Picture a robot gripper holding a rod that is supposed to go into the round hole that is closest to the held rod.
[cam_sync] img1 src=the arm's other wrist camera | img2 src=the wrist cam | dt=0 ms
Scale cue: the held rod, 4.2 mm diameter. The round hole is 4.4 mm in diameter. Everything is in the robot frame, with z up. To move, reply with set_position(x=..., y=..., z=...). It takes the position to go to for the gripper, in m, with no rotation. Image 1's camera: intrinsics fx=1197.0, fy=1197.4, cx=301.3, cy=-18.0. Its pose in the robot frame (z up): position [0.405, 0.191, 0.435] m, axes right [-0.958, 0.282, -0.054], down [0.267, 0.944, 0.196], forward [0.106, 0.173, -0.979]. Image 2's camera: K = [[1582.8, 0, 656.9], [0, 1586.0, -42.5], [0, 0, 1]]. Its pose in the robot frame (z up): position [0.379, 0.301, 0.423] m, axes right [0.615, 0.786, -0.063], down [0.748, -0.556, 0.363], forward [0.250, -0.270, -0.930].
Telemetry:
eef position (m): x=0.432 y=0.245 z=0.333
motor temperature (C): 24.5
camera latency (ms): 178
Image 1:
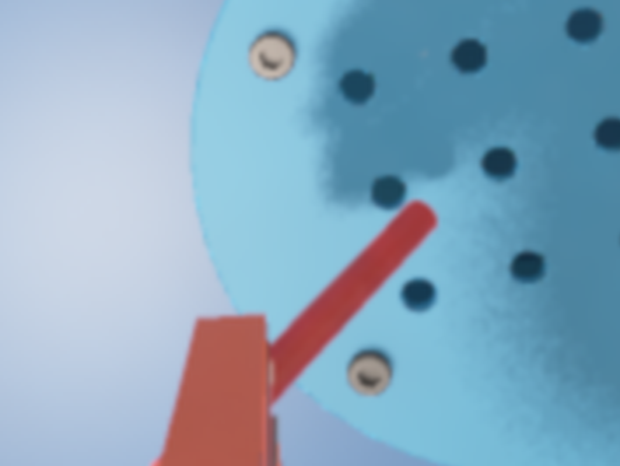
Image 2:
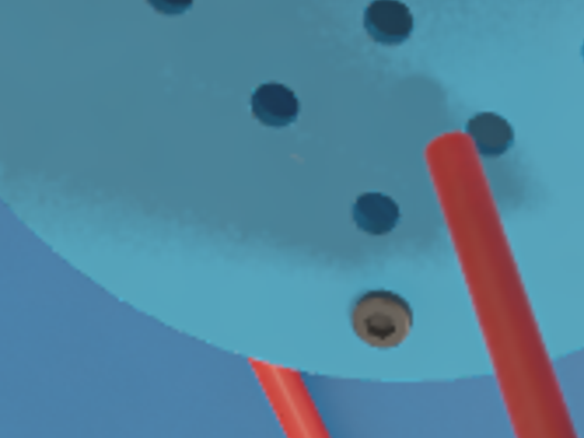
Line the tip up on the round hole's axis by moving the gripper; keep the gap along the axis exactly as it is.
set_position(x=0.436, y=0.245, z=0.333)
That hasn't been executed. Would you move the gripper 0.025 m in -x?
set_position(x=0.407, y=0.245, z=0.333)
